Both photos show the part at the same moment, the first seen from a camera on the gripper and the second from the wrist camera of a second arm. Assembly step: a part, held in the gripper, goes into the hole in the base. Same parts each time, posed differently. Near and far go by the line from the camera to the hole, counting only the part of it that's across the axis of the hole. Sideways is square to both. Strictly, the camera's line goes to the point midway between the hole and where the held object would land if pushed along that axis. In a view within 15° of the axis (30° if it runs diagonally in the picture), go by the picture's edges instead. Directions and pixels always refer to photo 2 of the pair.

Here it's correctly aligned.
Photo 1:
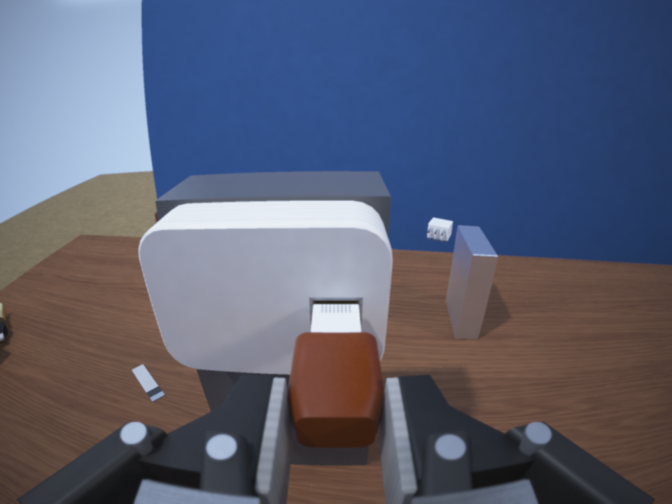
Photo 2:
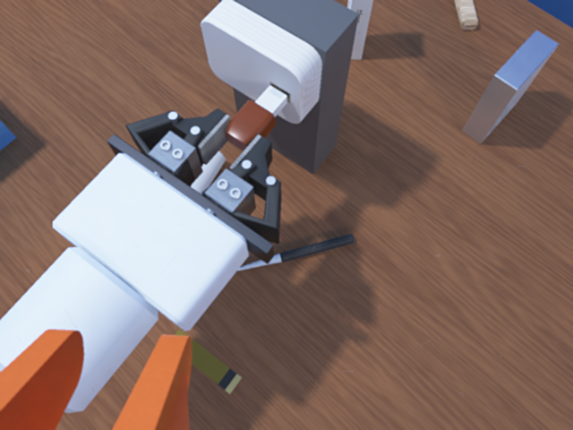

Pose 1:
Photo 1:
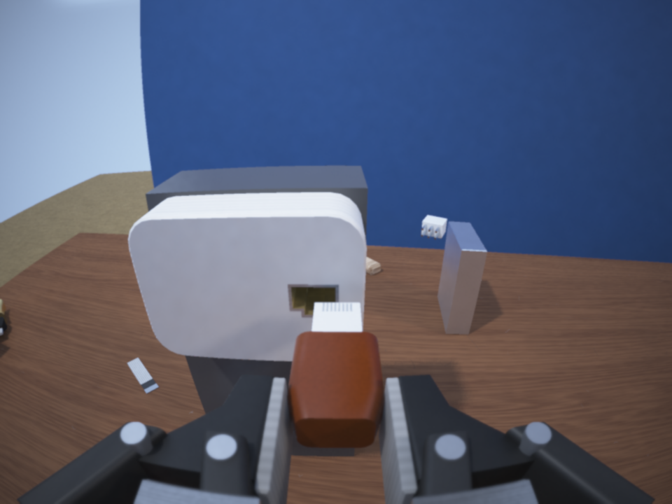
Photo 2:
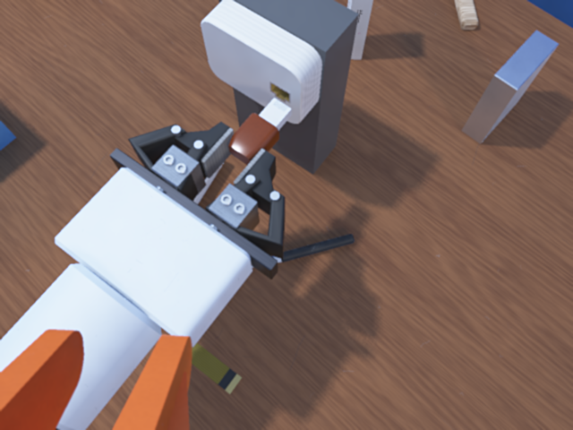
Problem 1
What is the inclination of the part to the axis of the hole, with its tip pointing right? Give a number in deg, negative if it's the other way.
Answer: 0.2
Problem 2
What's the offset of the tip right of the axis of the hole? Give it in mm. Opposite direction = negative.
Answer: 6.2
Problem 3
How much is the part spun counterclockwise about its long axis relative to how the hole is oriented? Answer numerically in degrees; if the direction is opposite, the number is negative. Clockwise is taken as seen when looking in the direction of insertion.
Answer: 0.0

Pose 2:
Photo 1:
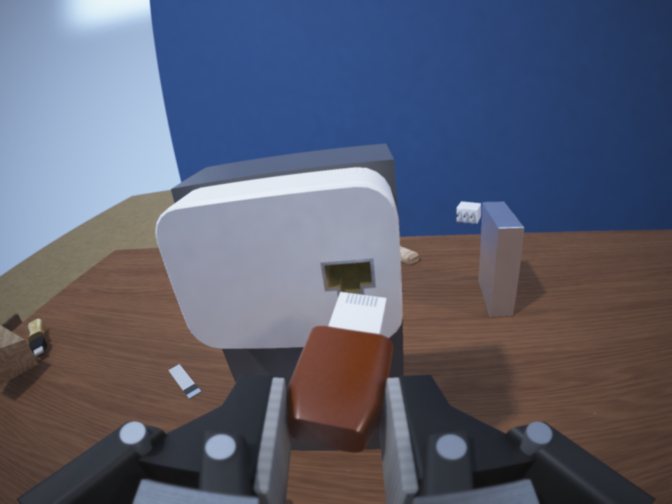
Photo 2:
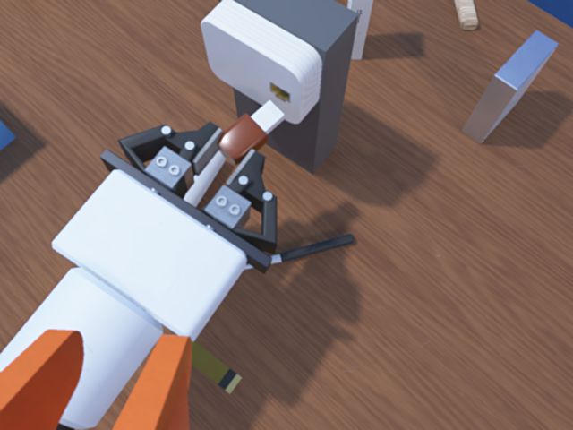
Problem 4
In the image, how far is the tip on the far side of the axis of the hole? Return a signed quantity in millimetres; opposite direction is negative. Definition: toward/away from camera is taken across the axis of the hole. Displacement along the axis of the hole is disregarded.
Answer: 2.9
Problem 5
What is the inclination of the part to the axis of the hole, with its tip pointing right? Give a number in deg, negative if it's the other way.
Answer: 7.4
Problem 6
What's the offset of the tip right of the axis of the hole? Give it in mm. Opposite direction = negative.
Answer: 5.0
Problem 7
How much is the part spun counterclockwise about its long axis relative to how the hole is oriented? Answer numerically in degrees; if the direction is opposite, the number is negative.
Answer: -7.0

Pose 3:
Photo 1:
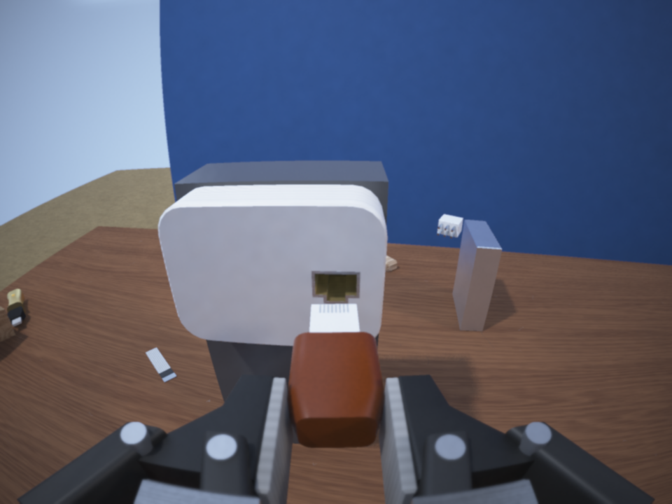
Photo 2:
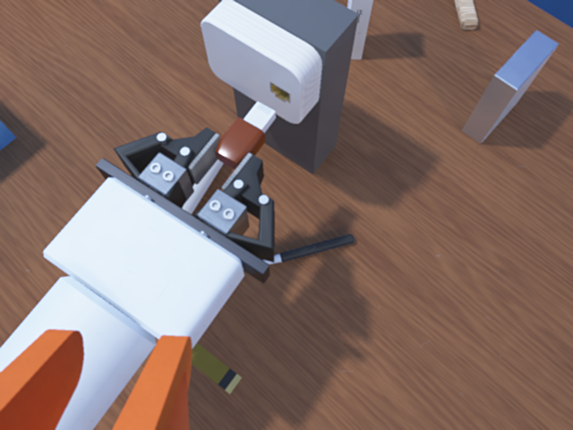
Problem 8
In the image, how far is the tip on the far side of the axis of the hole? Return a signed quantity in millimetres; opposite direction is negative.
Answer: 1.3
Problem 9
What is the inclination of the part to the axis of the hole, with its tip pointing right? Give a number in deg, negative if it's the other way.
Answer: -3.3
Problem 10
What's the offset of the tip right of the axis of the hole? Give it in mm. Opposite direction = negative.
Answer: 0.7
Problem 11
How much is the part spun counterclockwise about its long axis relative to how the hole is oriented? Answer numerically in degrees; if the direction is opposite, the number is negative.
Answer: -0.2

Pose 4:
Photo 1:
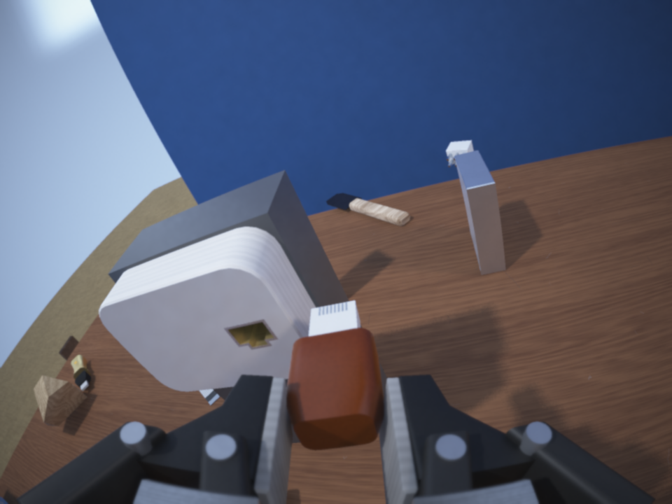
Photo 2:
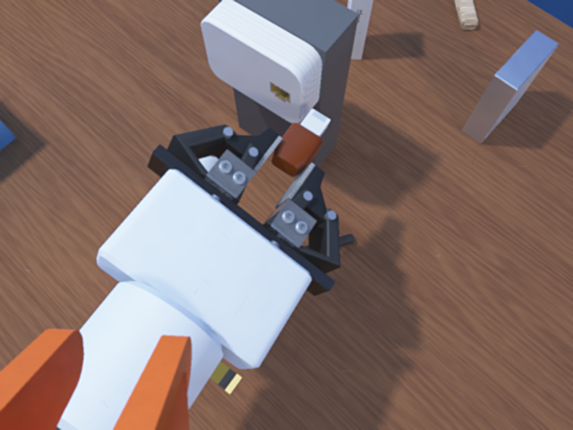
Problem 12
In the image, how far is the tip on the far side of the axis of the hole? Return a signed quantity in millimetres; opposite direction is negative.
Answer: -10.7
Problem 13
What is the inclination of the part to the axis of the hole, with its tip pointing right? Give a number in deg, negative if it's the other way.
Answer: -2.2
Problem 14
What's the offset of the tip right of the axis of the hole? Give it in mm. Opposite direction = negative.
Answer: 25.1
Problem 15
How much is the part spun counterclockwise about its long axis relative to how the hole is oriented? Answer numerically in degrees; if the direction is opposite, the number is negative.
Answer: -7.7

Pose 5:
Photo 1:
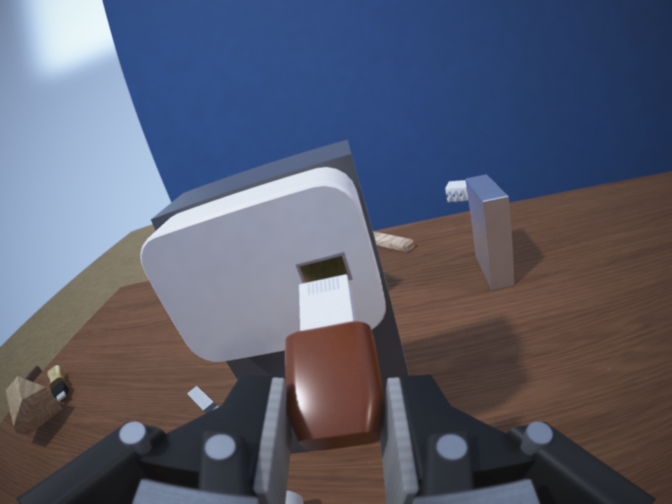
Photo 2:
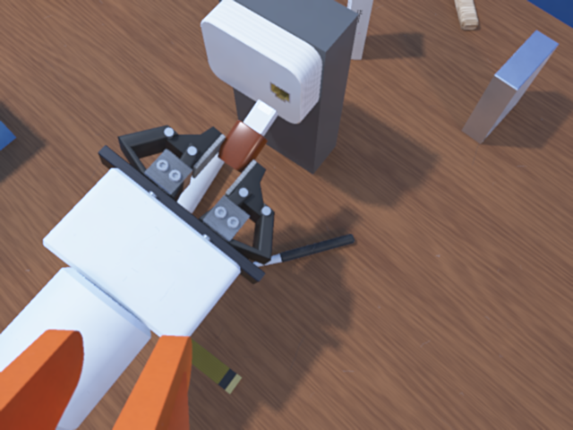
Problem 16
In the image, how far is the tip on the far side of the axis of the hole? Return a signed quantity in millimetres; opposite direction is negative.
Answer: -2.9
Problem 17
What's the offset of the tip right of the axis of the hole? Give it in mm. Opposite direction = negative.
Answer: 0.5
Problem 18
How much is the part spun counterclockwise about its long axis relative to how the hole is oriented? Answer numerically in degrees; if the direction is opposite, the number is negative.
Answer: -2.5
